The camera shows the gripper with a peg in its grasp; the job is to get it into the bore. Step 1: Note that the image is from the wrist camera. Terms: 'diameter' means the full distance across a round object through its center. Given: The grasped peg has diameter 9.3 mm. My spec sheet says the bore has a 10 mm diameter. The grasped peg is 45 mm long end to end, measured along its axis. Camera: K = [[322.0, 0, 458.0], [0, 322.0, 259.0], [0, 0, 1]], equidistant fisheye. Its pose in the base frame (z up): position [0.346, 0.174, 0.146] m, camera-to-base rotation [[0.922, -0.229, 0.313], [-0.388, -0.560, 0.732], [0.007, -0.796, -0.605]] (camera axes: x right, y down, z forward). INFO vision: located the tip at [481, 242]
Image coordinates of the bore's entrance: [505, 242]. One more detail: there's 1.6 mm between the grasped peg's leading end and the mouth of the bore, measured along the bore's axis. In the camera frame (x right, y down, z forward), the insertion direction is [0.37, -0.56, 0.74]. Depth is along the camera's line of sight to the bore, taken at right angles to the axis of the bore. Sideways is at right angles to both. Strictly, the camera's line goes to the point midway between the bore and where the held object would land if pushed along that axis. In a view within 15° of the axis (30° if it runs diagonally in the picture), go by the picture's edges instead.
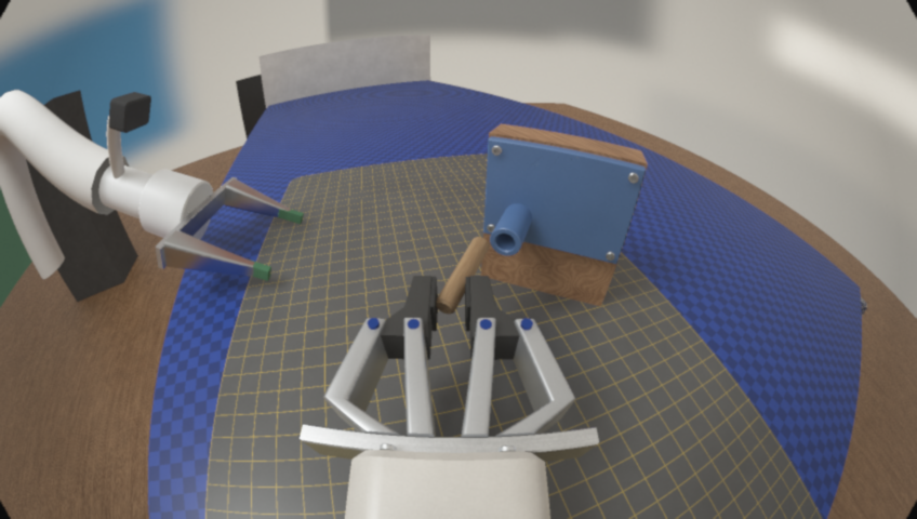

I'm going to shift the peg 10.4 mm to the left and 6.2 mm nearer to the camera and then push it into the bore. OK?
Not yet. That move goes the wrong way. Swing the peg's back end 7 deg nearer to the camera, pivoting on its tip. Move the peg 10.4 mm to the right and 6.2 mm nearer to the camera. Then slide it straight in.

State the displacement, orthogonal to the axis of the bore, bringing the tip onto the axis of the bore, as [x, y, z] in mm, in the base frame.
[8.4, -8.4, 2.3]

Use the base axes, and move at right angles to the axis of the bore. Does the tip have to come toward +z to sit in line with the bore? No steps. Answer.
Yes

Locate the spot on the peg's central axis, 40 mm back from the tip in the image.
[448, 300]

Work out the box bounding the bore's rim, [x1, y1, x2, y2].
[495, 234, 514, 251]

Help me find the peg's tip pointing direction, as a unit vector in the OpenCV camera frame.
[0.40, -0.65, 0.65]

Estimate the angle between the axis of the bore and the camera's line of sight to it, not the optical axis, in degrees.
36 deg

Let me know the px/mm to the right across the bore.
2.0

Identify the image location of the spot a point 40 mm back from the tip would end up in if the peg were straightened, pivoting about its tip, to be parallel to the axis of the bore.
[450, 293]

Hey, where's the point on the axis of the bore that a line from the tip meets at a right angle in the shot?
[504, 244]

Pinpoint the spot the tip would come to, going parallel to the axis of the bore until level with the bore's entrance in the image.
[482, 241]
